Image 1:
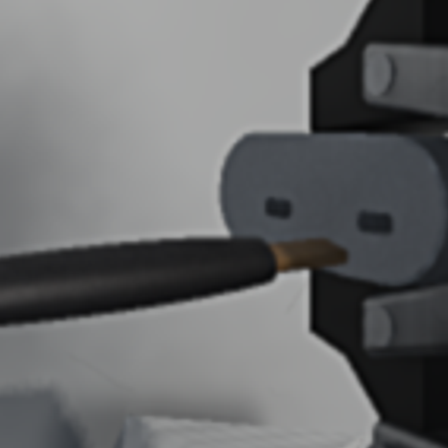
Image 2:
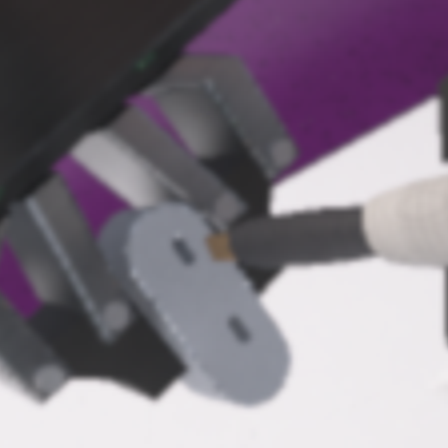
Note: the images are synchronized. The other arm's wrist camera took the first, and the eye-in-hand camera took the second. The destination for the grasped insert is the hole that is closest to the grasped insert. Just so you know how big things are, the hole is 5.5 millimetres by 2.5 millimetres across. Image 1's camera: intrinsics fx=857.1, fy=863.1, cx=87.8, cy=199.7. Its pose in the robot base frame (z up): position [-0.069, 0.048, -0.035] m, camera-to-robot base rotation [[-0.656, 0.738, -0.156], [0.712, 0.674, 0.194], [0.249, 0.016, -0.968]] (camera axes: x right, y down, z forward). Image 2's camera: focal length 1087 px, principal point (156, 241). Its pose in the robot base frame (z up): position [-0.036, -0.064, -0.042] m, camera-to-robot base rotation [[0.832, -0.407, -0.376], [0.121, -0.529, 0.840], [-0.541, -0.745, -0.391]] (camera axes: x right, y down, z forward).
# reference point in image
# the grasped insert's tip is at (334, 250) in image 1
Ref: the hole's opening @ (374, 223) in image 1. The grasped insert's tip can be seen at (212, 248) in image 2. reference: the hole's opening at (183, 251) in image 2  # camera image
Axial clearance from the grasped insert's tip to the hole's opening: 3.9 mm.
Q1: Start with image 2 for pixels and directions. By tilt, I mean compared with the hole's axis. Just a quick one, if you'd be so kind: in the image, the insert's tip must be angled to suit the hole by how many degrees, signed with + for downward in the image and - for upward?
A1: -2°
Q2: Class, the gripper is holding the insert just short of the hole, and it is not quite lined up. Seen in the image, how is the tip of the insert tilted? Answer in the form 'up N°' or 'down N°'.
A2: down 2°
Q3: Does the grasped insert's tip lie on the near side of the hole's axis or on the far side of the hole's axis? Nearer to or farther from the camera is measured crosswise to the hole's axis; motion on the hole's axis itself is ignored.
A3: far side
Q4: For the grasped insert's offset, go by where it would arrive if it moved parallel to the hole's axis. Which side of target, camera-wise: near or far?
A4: Far.
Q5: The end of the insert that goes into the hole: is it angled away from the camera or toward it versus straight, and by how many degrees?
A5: Toward the camera, 3°
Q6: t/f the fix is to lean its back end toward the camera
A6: true
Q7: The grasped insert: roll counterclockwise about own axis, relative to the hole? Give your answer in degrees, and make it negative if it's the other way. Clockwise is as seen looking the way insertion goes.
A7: -12
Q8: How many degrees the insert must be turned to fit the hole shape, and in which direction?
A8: 12° counterclockwise
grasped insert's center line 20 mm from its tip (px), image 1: (175, 270)
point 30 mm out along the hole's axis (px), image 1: (130, 229)
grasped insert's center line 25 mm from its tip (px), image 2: (292, 239)
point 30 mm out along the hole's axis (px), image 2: (266, 248)
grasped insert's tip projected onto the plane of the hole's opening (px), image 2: (203, 248)
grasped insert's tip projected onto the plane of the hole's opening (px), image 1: (361, 249)
